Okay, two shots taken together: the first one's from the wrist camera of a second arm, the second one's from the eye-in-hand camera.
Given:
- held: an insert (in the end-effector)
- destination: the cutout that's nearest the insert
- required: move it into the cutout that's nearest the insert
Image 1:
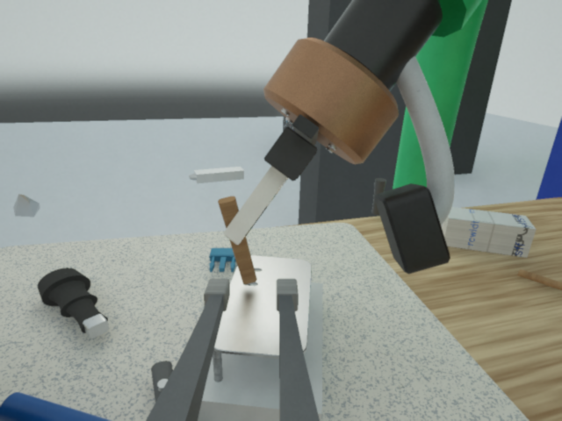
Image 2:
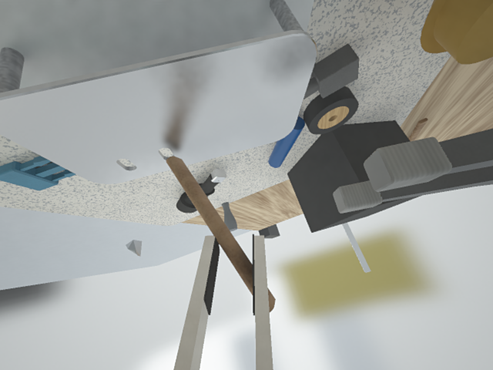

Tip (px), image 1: [249, 280]
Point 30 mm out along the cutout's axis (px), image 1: [250, 244]
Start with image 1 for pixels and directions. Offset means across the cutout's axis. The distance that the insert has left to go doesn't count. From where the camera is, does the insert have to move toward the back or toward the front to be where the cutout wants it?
back
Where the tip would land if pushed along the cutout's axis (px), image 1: [249, 286]
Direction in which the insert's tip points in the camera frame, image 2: [-0.58, -0.79, 0.20]
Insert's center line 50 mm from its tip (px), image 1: [234, 226]
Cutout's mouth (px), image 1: [250, 283]
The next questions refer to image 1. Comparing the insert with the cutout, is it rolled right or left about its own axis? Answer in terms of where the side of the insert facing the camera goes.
Right
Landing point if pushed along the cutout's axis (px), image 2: [172, 152]
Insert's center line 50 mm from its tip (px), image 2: [238, 258]
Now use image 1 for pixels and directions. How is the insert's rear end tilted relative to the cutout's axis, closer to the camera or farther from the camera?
Closer
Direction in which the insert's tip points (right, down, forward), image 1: [0.12, 0.75, 0.65]
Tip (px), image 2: [174, 160]
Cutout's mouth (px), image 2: [166, 154]
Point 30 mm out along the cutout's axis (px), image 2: [177, 217]
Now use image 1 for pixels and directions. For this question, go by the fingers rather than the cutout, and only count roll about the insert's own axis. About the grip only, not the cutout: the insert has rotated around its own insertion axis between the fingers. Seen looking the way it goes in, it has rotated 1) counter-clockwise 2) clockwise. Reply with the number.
1
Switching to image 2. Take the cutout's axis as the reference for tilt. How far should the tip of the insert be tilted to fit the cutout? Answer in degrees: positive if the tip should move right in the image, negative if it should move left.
+20°
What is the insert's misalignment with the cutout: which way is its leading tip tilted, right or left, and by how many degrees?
Left, 20 degrees
